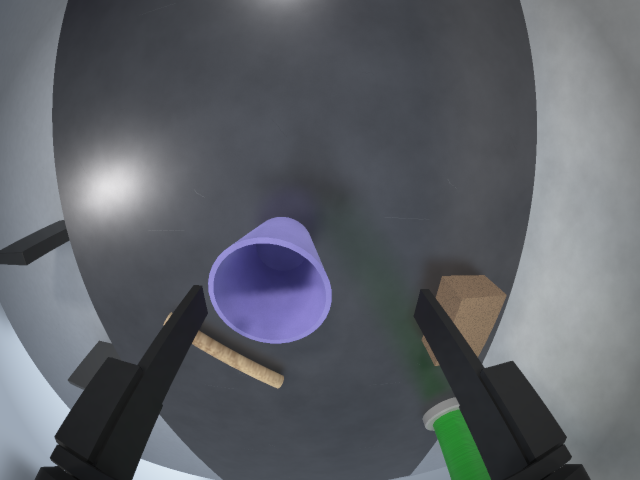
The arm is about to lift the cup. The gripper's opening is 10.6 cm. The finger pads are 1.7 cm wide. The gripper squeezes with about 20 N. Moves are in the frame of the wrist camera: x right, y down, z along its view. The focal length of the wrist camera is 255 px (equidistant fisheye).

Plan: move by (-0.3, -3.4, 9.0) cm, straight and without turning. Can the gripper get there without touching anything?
No

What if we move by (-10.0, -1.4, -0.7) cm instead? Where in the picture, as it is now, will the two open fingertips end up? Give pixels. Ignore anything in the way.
(74, 263) and (212, 276)

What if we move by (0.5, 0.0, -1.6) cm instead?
(199, 307) and (437, 309)
